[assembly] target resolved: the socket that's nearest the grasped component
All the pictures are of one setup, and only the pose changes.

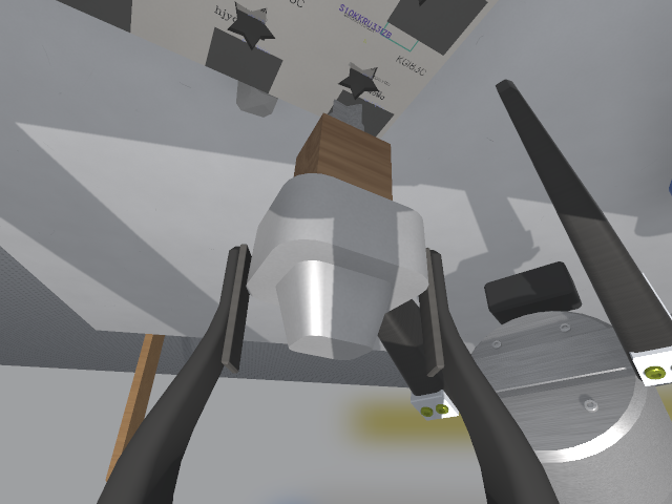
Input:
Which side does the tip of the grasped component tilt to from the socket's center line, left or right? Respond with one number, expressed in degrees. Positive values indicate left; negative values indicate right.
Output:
-2
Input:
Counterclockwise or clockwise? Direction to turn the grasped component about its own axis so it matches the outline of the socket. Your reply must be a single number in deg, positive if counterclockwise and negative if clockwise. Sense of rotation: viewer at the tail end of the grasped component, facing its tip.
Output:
-1
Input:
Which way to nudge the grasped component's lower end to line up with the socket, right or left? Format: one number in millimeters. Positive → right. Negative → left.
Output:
6
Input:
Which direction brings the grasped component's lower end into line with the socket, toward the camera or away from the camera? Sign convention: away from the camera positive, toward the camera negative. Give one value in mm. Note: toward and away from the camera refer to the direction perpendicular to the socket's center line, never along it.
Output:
6
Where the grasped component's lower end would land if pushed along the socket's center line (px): (344, 68)
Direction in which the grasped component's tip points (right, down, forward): [0.05, -0.85, 0.52]

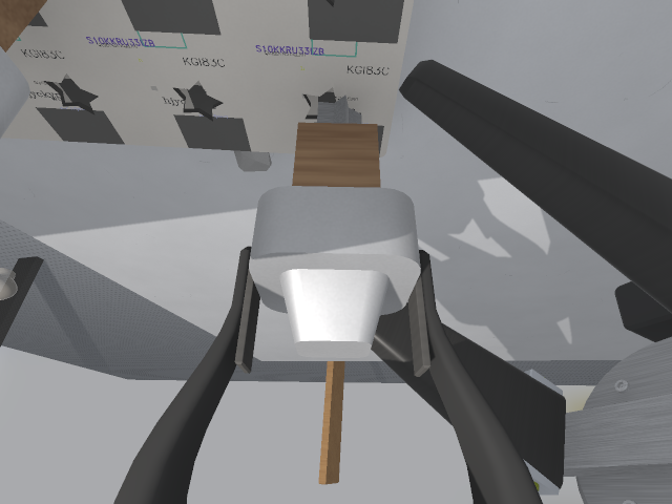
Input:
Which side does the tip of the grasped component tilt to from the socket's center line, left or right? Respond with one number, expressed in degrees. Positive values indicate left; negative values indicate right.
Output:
3
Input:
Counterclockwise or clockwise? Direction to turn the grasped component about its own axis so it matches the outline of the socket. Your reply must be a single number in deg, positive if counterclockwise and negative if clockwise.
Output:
0
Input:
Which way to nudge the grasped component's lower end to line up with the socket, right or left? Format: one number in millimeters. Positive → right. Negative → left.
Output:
-5
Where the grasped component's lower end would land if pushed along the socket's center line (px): (338, 109)
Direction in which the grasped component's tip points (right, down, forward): [0.02, -0.87, 0.50]

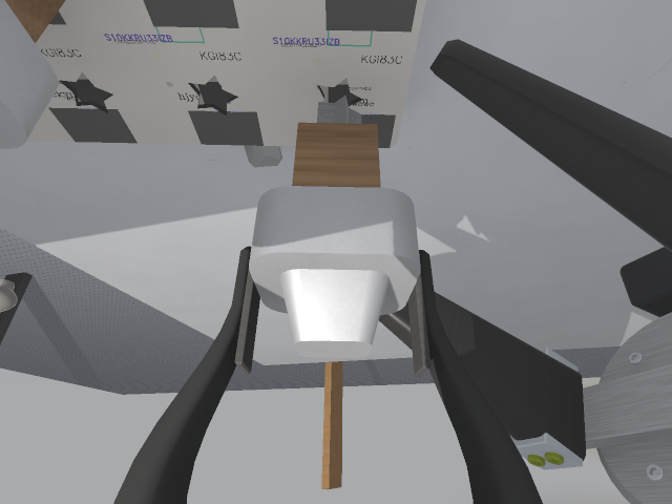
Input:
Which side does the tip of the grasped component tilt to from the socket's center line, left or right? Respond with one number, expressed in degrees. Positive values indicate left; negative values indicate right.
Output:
0
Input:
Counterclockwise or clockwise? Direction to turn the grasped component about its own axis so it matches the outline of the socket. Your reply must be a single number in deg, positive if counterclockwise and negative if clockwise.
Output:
0
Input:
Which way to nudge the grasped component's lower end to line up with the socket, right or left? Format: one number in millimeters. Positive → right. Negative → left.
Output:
0
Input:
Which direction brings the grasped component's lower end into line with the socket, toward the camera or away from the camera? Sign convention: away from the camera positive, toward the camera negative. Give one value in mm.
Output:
0
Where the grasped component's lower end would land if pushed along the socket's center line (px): (338, 99)
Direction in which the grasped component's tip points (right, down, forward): [0.02, -0.87, 0.50]

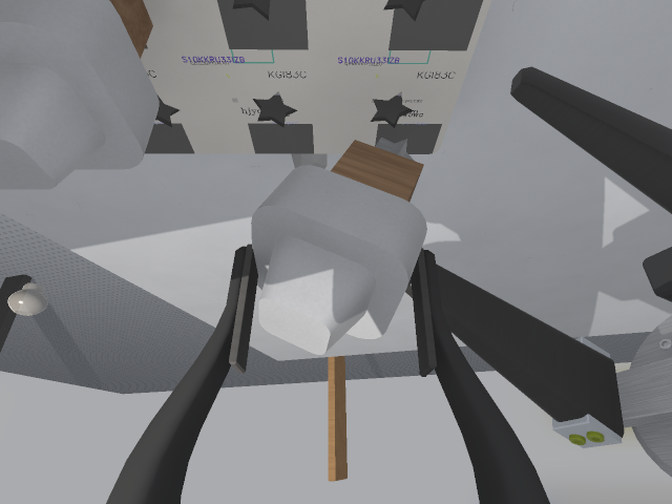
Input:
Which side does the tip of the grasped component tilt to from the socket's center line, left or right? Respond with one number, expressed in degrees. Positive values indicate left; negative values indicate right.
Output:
-19
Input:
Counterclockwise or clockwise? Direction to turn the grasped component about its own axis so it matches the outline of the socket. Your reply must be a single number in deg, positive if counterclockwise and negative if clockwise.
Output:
5
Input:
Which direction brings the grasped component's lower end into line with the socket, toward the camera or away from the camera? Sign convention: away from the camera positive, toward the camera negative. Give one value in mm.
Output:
-5
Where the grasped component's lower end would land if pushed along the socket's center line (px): (391, 120)
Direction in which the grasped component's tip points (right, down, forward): [0.39, -0.65, 0.65]

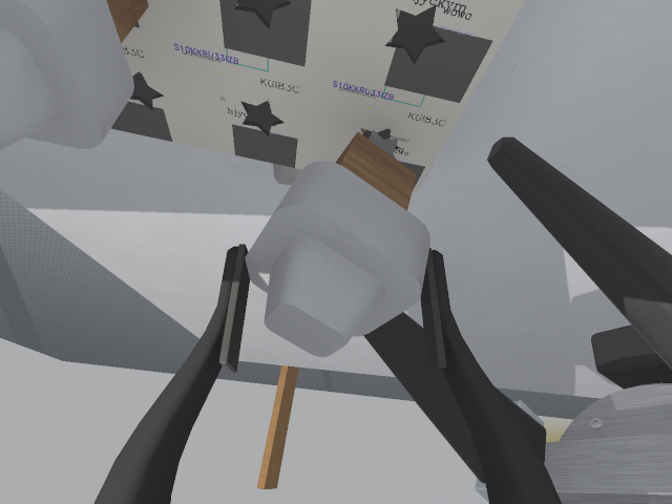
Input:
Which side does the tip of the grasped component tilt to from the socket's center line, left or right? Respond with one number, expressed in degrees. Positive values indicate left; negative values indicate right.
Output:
-9
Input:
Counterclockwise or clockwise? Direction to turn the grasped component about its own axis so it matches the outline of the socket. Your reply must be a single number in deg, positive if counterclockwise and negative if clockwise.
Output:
18
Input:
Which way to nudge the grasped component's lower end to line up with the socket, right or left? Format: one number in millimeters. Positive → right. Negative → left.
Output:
-2
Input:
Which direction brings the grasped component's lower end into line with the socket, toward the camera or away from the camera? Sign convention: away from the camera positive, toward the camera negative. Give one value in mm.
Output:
1
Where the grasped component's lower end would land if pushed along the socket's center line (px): (381, 142)
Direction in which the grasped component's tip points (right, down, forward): [0.29, -0.69, 0.67]

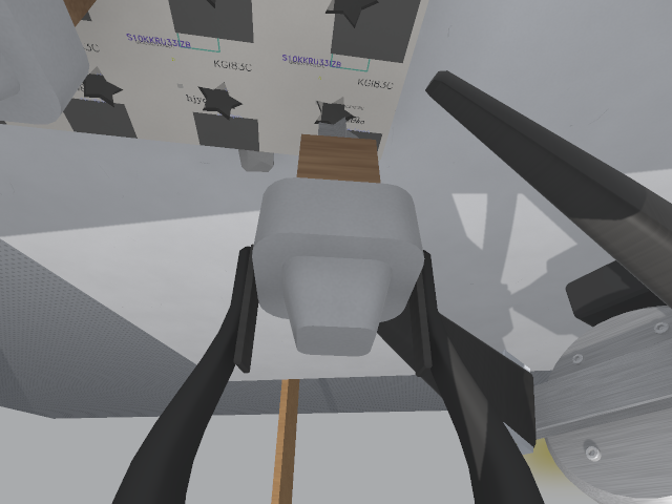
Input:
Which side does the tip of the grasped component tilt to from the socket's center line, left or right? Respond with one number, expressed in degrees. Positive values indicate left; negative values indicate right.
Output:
0
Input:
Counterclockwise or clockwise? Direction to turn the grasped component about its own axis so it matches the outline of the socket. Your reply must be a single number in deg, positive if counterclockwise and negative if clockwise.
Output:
-3
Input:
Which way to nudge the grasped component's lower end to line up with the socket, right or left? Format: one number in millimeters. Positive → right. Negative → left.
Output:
-1
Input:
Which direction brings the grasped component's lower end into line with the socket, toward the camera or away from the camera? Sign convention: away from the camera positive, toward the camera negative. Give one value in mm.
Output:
4
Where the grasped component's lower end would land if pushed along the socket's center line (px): (336, 107)
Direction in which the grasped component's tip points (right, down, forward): [0.00, -0.77, 0.63]

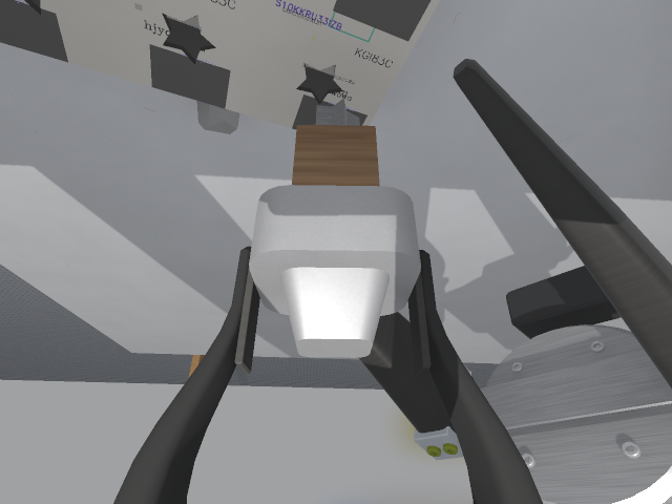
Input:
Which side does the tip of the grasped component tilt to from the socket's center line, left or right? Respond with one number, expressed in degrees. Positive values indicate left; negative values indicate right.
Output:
0
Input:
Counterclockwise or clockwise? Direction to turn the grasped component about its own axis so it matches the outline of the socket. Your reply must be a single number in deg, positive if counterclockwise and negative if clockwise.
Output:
-20
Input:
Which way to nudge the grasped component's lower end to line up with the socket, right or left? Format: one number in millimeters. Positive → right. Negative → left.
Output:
-6
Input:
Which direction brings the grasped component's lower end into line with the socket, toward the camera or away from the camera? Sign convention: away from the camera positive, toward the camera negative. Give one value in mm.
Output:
-5
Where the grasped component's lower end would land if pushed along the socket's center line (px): (336, 96)
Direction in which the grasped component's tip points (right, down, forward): [0.01, -0.85, 0.52]

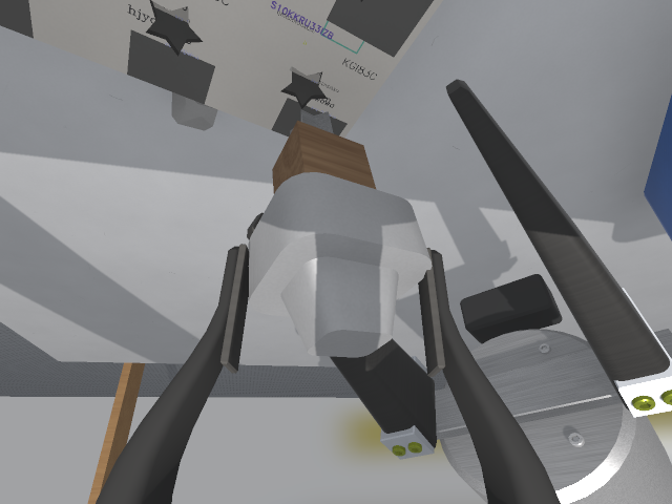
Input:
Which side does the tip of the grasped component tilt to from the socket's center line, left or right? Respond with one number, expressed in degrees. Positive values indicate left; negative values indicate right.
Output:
6
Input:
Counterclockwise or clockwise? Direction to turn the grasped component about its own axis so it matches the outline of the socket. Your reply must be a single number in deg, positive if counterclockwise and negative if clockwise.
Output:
0
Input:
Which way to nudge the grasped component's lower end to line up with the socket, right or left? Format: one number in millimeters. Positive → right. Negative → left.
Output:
-3
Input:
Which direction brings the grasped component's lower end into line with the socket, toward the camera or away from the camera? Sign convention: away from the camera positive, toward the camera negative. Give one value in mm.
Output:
-7
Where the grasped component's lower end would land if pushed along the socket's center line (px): (311, 104)
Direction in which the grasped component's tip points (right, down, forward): [-0.14, -0.81, 0.57]
